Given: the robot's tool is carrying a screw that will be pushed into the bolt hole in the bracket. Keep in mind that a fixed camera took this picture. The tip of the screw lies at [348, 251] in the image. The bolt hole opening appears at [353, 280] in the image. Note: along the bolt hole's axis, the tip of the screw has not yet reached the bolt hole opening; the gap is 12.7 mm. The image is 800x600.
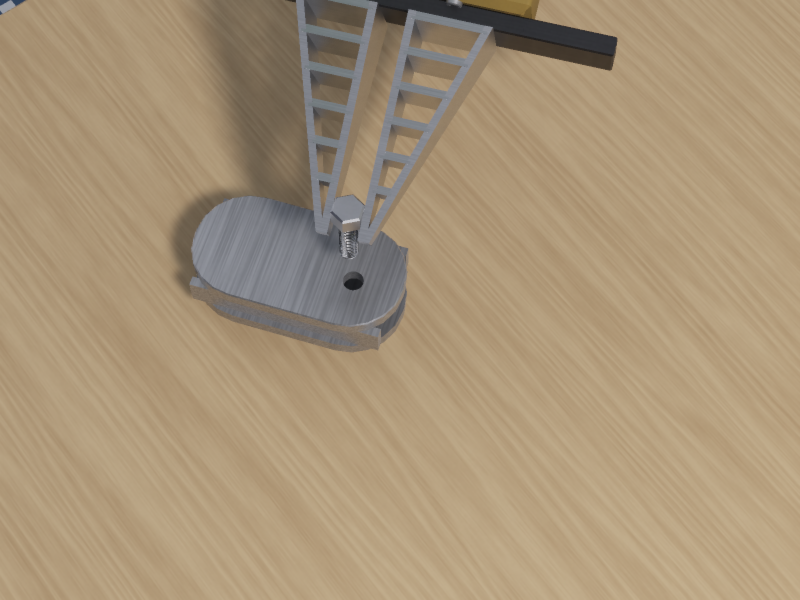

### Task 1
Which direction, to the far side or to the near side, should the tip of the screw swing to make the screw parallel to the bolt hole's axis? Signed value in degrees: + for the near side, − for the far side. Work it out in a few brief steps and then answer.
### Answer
If it were straight, the screw would be seen about 28° from end-on
It's seen about 28° from end-on
Its upper end leans 28 - 28 = 0°
Final answer: 0
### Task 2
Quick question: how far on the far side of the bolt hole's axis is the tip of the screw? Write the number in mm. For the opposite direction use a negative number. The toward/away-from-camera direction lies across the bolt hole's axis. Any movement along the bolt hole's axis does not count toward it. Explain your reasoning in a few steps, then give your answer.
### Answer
Tip at [348, 251], bolt hole at [353, 280]
Gap along the axis ≈ 12.7 mm
Pushed straight in, it lands at [349, 270]
Its miss has a component of 10.8 px to the far side
Scale that way ≈ 2.78 px/mm
Offset = 10.8 / 2.78 = 3.9 mm
Final answer: 3.9
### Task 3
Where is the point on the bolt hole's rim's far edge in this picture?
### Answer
[352, 271]
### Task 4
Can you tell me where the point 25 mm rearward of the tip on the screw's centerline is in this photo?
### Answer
[347, 211]
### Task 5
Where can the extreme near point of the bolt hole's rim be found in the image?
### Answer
[353, 290]
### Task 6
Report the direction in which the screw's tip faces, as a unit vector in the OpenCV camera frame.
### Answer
[-0.02, 0.44, 0.90]
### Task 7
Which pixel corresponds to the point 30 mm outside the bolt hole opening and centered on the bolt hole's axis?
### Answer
[351, 235]
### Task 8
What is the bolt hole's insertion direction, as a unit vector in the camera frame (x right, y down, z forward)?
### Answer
[-0.01, 0.44, 0.90]
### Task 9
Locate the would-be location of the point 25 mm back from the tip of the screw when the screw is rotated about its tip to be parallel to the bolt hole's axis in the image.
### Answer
[347, 212]
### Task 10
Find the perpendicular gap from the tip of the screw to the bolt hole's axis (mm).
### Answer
4.0 mm
